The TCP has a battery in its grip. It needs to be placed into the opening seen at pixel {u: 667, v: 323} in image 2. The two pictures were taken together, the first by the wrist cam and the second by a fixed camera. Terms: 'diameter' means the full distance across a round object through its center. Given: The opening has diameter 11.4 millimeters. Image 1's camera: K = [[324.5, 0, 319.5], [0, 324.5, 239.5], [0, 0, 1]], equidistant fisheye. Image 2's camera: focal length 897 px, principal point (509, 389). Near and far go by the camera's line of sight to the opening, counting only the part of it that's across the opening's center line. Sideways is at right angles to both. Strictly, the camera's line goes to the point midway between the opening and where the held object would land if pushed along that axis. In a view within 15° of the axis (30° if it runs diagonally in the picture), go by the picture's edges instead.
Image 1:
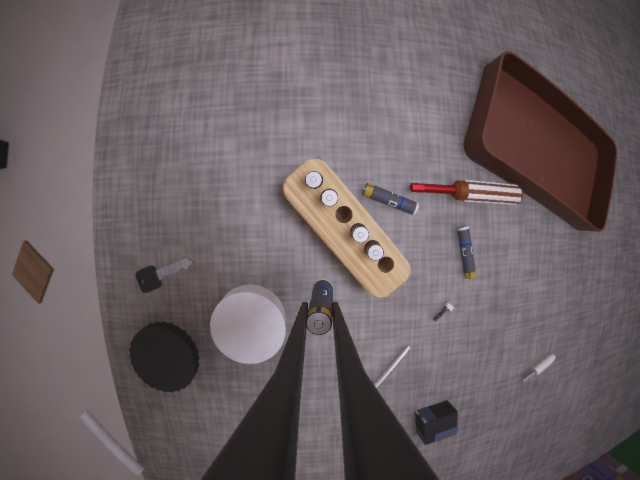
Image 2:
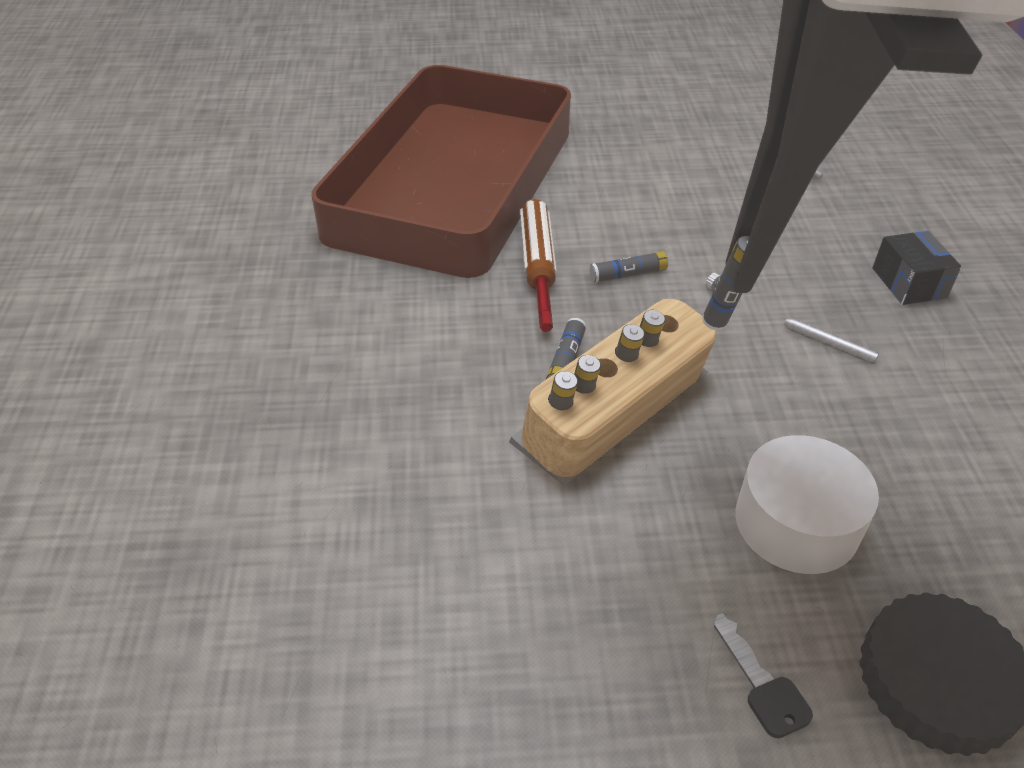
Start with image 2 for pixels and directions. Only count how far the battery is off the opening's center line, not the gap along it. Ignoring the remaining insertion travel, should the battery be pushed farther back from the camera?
Yes.
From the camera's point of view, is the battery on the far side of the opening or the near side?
The near side
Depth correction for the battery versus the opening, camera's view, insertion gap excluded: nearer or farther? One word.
farther
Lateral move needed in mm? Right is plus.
-19 mm
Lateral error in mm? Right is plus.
19 mm
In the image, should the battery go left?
Yes
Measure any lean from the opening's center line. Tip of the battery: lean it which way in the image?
Right
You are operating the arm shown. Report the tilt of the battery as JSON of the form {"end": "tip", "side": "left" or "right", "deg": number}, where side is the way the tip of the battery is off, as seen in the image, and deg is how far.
{"end": "tip", "side": "left", "deg": 2}
